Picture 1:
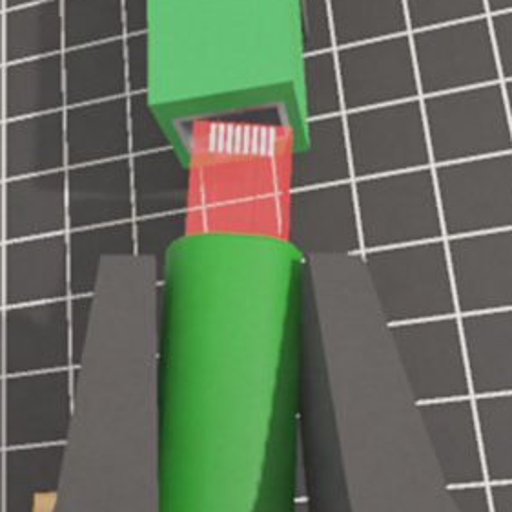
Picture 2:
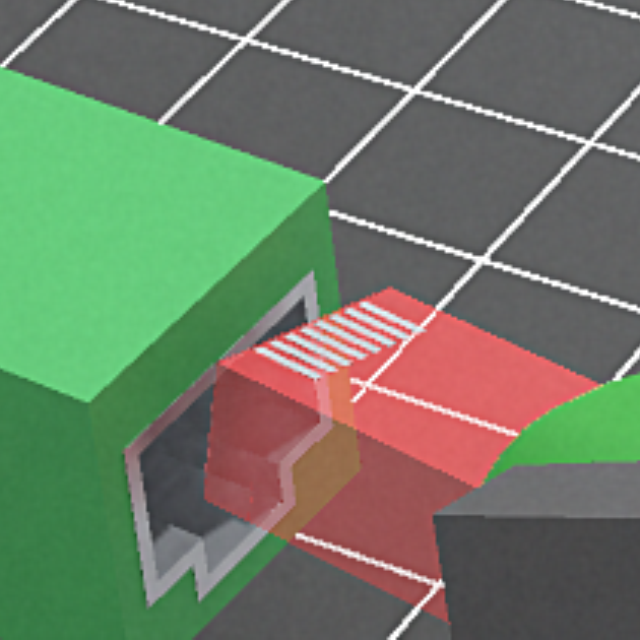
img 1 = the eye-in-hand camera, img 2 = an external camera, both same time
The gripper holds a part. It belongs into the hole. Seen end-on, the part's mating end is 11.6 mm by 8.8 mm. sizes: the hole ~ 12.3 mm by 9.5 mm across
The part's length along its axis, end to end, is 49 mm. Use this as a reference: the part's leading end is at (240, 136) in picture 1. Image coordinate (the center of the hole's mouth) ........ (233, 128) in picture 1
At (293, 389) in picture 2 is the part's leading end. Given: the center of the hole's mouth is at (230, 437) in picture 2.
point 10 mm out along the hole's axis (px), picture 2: (415, 509)
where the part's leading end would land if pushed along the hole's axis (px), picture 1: (239, 115)
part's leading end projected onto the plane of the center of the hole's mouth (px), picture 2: (241, 370)
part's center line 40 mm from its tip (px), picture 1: (223, 465)
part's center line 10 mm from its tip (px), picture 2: (469, 474)

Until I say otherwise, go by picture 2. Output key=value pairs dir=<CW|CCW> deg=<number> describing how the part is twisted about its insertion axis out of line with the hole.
dir=CW deg=16.8

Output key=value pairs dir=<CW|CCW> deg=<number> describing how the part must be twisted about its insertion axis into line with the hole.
dir=CCW deg=16.8
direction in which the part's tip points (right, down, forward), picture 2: [-0.77, -0.29, 0.57]

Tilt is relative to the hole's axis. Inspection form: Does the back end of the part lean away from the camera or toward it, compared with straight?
The back end leans 3.0° toward the camera.

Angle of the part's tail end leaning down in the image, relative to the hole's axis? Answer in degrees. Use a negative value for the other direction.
4.0

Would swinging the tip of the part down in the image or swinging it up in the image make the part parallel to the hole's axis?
down

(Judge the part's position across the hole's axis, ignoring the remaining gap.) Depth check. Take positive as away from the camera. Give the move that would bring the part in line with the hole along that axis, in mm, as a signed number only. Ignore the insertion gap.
+1.2

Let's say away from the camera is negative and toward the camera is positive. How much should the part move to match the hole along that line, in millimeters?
-1.2 mm
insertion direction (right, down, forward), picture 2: [-0.82, -0.24, 0.52]

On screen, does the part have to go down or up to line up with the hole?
Down

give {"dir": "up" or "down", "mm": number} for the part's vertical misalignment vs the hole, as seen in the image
{"dir": "up", "mm": 2.9}
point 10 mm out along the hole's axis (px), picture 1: (236, 200)
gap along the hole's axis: 2.9 mm

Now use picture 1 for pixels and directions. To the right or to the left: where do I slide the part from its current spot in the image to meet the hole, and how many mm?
To the left, 0.8 mm
